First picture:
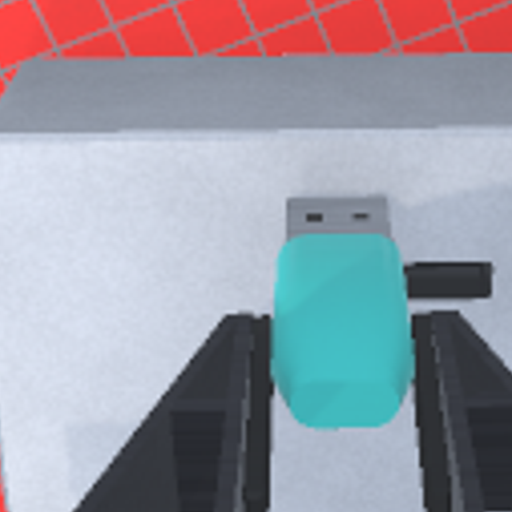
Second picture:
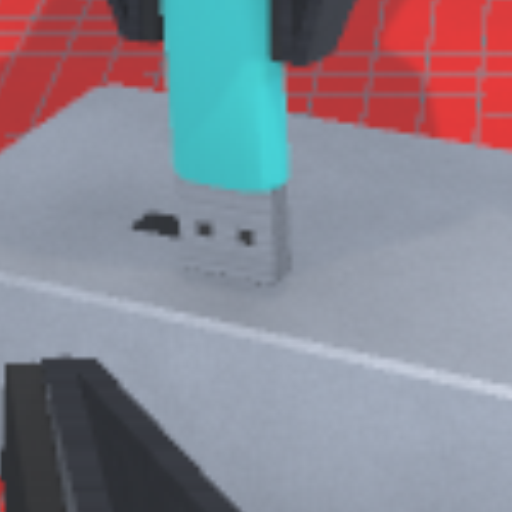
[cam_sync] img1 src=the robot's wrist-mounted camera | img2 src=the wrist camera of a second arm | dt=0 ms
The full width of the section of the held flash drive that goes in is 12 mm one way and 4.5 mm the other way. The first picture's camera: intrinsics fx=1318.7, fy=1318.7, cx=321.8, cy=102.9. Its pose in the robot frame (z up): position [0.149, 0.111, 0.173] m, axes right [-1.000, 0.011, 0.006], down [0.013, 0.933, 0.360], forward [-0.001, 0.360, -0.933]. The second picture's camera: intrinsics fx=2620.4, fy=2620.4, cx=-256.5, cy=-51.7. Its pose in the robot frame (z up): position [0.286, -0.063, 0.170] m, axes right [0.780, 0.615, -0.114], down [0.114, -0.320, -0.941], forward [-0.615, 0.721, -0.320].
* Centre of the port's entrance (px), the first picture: (441, 281)
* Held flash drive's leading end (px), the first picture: (337, 213)
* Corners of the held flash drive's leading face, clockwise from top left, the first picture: (286, 197), (387, 195), (387, 229), (287, 230)
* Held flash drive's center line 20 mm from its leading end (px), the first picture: (340, 295)
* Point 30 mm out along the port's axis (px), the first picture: (467, 422)
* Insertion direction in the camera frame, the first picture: [-0.01, -0.36, 0.93]
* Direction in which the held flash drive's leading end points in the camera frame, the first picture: [-0.01, -0.36, 0.93]
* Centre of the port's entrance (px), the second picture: (184, 229)
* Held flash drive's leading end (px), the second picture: (236, 269)
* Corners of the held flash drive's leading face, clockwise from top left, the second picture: (181, 268), (200, 252), (292, 271), (274, 287)
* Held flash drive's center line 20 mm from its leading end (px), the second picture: (227, 111)
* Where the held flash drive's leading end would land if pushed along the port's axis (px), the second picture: (237, 284)
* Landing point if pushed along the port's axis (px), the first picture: (337, 206)
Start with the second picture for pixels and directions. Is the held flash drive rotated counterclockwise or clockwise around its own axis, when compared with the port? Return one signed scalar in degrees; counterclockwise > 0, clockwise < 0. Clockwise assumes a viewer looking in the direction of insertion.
0
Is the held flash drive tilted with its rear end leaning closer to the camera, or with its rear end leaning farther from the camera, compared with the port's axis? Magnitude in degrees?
0°
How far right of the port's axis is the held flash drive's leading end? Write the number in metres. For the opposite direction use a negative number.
0.0059
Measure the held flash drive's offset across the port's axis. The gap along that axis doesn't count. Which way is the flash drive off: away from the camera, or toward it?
toward
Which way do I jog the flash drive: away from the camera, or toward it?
away
